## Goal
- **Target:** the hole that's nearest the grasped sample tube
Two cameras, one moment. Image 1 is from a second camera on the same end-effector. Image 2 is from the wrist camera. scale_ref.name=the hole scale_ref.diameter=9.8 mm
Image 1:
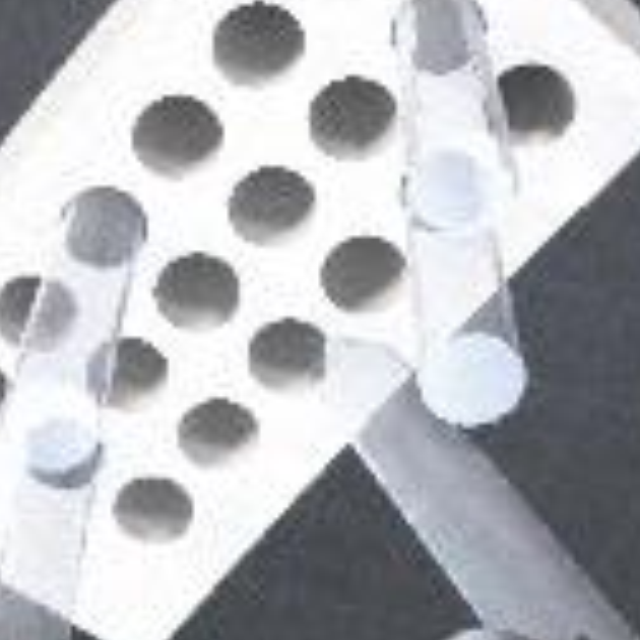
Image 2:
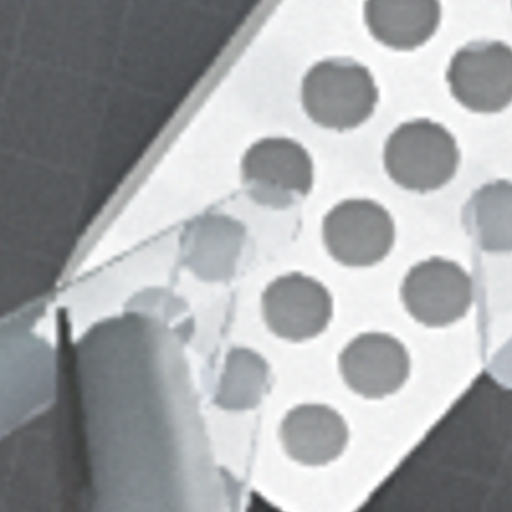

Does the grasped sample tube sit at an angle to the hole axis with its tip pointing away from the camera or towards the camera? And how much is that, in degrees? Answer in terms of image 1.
Towards, 4°
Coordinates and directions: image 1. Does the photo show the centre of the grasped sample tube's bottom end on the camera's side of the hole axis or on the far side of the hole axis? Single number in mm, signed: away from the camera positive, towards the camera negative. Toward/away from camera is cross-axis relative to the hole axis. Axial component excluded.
1
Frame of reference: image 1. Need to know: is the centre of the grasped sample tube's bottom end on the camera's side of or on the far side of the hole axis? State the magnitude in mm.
Far side, 1 mm
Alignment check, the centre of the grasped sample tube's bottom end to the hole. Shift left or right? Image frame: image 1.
Right
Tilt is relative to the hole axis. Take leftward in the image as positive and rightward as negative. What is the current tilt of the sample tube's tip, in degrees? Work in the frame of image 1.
21°
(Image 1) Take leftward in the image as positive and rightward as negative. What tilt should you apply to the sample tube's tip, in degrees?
-21°
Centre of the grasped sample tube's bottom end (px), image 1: (335, 345)
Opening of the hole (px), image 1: (364, 275)
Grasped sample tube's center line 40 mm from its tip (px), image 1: (509, 568)
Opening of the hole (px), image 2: (276, 172)
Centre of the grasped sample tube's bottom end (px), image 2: (294, 200)
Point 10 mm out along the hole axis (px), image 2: (271, 197)
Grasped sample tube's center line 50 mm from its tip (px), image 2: (70, 335)
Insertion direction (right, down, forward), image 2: [0.24, -0.32, 0.92]
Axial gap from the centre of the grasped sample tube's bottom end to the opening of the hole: 15 mm
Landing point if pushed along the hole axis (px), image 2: (301, 164)
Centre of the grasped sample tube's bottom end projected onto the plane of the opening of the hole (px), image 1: (335, 284)
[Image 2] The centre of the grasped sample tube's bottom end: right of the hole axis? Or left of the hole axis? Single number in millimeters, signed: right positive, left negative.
3
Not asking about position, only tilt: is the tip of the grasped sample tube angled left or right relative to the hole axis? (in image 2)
Right
